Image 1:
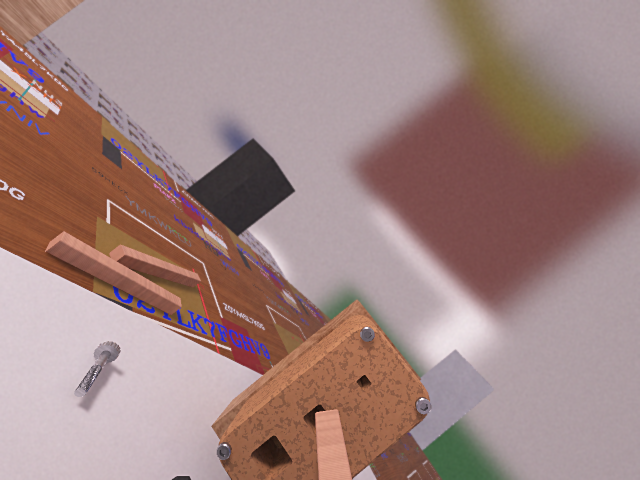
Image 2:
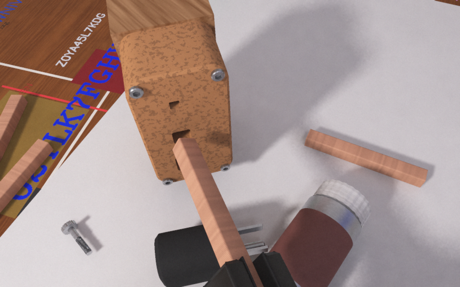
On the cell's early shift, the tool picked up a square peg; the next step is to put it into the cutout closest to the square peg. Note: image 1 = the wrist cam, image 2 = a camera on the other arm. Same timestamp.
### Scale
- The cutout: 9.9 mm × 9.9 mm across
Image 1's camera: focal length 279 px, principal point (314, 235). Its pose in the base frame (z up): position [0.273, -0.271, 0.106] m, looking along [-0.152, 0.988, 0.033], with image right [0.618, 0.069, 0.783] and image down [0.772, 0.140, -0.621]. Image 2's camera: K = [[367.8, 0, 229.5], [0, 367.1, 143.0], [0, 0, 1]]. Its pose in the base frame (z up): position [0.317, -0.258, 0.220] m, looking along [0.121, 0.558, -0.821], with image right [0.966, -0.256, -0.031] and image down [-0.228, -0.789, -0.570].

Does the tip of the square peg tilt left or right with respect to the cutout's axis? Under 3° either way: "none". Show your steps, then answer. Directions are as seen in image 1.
Tip at (328, 422)
20 mm back along its center line: (332, 460)
If it were straight, that would be at (326, 454)
The difference has a component of 6.6 px right
At about 3.03 px/mm, that's 6.6 / 3.03 = 2.2 mm
Its tail end leans asin(2.2 / 20) = 6° that way, so its tip points left
Answer: Left

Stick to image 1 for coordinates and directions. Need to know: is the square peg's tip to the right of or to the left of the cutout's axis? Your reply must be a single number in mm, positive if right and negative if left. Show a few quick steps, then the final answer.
Tip at (328, 422), cutout at (318, 420)
Gap along the axis ≈ 9.5 mm
Pushed straight in, it lands at (328, 411)
Its miss has a component of 9.7 px right
Scale that way ≈ 2.3 px/mm
Offset = 9.7 / 2.3 = 4.2 mm
Answer: 4.2

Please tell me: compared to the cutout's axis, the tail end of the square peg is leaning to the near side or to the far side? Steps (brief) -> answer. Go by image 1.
If it were straight, the square peg would be seen about 26° from end-on
It's seen about 32° from end-on
Its tail end leans 32 - 26 = 6° to the far side, so its tip points to the near side
Answer: Far side

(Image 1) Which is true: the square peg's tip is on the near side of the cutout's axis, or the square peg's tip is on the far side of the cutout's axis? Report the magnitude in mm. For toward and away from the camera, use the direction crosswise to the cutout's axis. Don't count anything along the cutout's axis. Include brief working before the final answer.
Image 1: tip at (328, 422), cutout at (318, 420)
Image 2: tip at (183, 144), cutout at (182, 136)
Let g be the gap along the axis, d the offset away from image 1's camera, and s the offset to the right in image 1
s ≈ 4.2 mm
In image 1 it looks 0.3 mm out along the axis: 0.43 g + 0.9 d - 0.03 s = 0.3
In image 2 it looks 4.1 mm out along the axis: 0.8 g + 0.41 d - 0.44 s = 4.1
Solving: g = 9.5 mm, d = -4.1 mm
Answer: Near side, 4.1 mm

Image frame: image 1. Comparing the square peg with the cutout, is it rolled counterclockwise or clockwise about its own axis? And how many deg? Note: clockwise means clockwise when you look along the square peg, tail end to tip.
Clockwise, 31°

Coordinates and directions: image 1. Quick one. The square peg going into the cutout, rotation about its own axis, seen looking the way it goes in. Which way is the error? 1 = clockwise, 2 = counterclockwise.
1

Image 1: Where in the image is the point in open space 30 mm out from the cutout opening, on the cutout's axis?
(313, 466)

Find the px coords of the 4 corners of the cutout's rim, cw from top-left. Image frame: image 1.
(302, 417), (319, 403), (334, 422), (316, 437)

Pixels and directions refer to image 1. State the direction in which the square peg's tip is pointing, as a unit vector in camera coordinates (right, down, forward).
[-0.03, 0.04, 1.00]

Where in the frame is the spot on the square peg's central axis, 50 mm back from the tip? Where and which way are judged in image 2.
(221, 230)

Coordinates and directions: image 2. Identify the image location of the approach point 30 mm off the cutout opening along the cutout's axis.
(193, 184)

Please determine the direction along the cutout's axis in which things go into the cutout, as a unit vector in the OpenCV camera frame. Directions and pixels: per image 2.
[-0.26, -0.79, 0.56]

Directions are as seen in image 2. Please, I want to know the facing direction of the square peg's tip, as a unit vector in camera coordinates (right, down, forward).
[-0.39, -0.74, 0.55]

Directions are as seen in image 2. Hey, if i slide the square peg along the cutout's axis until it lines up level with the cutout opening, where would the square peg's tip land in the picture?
(180, 130)
